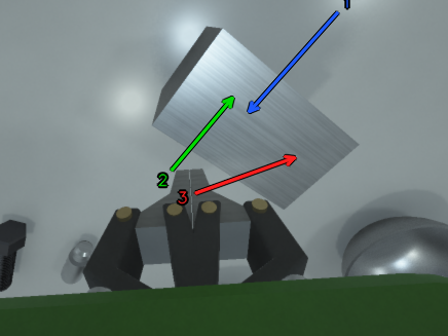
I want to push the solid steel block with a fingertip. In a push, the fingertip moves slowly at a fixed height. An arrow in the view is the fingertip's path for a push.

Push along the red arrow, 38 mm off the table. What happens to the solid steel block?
It slides, and turns counterclockwise by about 35° (seen from above).
